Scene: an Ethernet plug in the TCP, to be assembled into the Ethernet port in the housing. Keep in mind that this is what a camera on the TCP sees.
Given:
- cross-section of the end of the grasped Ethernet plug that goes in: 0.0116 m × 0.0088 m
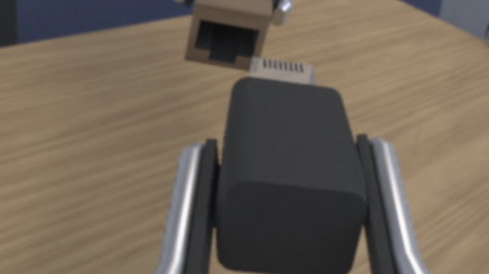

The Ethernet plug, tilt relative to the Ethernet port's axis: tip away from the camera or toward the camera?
Away
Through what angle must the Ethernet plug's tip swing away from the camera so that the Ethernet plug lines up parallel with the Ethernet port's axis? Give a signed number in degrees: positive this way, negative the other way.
-11
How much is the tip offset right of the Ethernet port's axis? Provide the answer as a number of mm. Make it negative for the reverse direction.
11
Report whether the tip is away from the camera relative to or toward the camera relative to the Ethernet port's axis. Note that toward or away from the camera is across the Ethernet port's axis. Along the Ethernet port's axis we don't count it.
Away
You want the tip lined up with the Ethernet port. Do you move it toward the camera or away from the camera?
Toward
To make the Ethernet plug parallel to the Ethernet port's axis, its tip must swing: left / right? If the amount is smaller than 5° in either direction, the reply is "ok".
ok
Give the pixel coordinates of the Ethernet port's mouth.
(226, 39)
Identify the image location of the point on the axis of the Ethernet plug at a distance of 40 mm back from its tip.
(291, 229)
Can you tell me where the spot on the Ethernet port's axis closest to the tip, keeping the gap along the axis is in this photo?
(223, 62)
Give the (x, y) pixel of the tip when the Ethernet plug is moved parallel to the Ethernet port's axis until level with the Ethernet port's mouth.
(279, 52)
